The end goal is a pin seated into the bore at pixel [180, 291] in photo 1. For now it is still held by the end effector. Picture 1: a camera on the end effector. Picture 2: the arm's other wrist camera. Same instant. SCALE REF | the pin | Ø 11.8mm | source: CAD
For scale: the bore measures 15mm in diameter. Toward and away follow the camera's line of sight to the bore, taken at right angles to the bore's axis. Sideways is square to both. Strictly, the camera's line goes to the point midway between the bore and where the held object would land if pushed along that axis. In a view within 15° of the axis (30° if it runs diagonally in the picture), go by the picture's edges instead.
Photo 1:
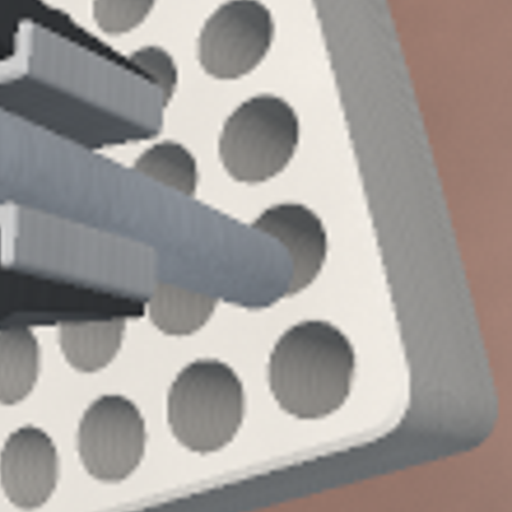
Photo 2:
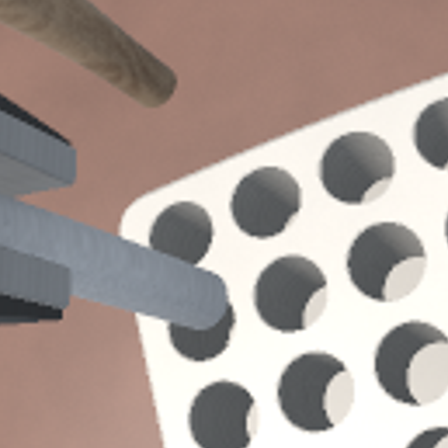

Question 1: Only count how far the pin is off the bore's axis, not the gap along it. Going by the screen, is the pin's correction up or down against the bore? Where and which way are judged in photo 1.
The correction is down on the screen.
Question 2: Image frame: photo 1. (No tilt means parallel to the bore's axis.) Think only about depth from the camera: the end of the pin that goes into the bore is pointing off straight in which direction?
Away from the camera
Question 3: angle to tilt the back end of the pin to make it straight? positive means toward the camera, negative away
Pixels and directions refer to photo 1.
-8°
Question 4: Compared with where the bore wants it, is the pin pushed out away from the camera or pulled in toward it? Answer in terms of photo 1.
Pulled in
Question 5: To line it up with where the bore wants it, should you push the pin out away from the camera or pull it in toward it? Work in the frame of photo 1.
Push out
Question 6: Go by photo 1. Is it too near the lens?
Yes
